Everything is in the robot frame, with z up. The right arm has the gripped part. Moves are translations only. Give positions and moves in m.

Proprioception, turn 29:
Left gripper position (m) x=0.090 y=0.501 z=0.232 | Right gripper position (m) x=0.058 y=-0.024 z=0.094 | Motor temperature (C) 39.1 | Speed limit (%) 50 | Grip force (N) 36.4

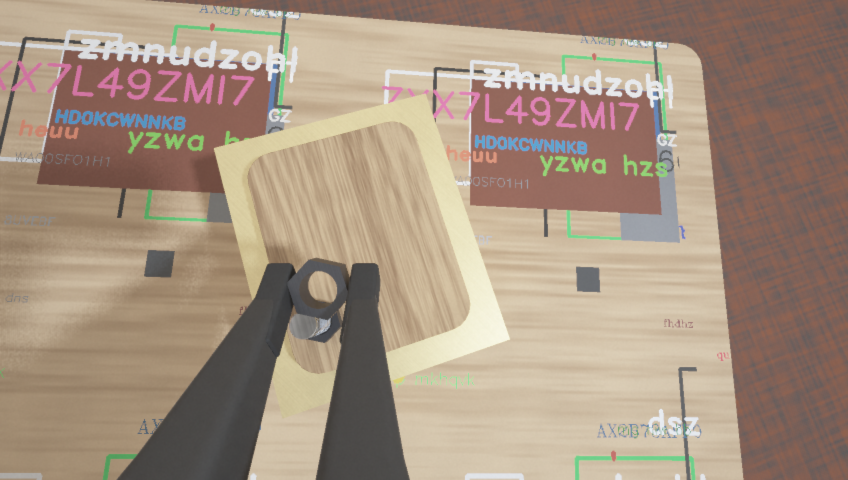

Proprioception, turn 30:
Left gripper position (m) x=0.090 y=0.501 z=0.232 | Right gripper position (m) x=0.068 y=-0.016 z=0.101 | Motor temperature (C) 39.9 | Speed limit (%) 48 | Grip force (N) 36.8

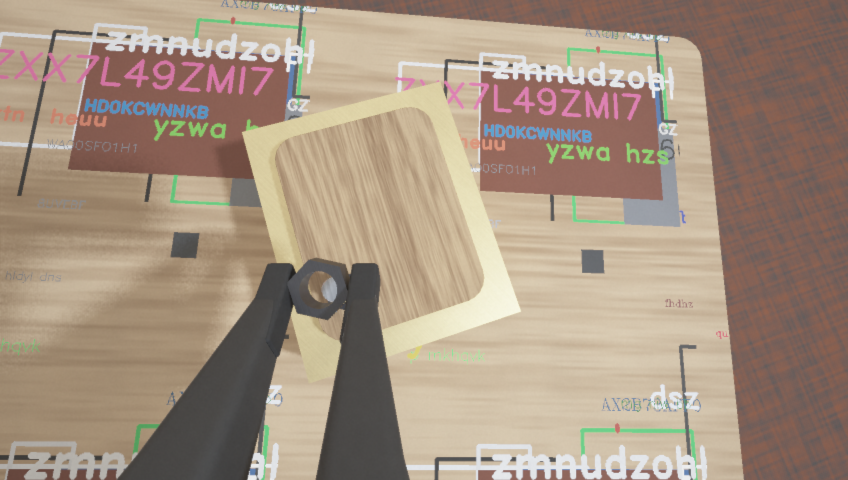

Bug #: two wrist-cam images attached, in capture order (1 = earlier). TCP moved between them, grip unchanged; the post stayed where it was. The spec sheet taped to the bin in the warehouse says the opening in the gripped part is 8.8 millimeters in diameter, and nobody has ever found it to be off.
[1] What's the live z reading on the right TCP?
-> 0.101 m
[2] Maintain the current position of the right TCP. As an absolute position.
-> x=0.068 y=-0.016 z=0.101
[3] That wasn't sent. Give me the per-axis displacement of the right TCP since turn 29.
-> x=0.010 y=0.008 z=0.007
